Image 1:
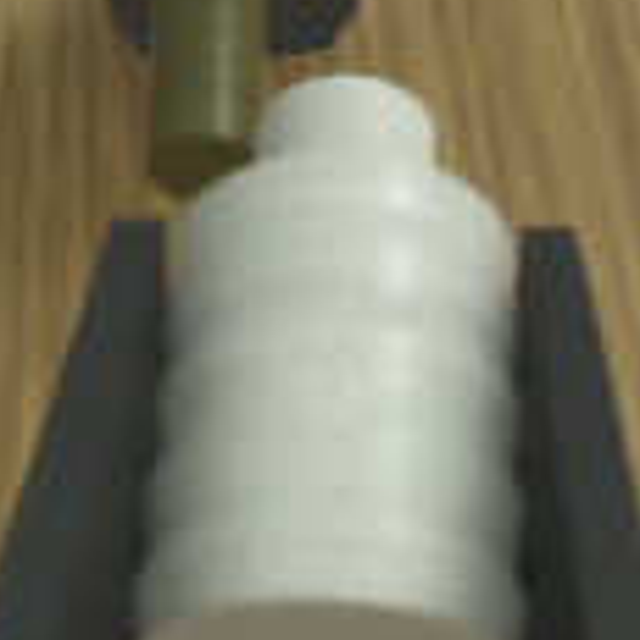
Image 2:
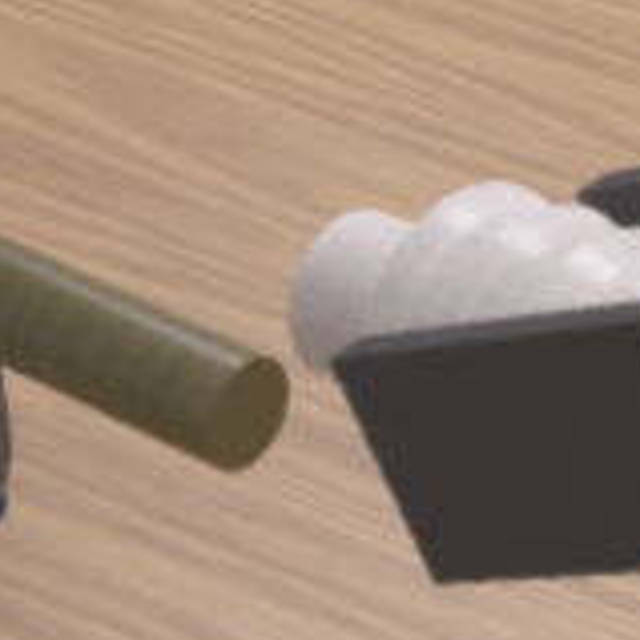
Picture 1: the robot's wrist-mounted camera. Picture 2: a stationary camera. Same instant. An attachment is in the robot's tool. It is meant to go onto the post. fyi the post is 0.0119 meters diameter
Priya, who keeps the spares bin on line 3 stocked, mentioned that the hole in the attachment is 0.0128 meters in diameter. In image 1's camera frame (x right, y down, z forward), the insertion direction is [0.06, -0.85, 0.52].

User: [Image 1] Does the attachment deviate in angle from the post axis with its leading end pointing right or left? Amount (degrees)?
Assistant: 3° right
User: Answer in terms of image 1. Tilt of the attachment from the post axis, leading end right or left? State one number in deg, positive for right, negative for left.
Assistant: 3
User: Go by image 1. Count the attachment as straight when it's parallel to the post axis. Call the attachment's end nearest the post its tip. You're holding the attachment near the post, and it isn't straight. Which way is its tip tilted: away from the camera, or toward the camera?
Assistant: away
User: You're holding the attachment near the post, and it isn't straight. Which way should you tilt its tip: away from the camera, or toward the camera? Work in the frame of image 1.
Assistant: toward
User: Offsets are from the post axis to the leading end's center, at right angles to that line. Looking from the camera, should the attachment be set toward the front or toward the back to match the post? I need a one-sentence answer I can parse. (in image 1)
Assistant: It should be set toward the back.
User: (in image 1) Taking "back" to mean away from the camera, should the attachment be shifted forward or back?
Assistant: back
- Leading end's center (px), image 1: [346, 135]
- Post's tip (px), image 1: [204, 169]
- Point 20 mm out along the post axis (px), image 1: [198, 345]
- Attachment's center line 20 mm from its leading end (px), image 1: [341, 305]
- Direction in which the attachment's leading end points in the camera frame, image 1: [0.12, -0.79, 0.60]
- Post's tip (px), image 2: [248, 415]
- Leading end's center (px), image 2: [347, 293]
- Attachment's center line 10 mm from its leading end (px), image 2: [422, 321]
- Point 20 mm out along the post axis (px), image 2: [408, 490]
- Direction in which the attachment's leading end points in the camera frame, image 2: [-0.76, -0.27, 0.59]
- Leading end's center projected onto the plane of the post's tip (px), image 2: [339, 289]
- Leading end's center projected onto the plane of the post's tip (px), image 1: [345, 126]
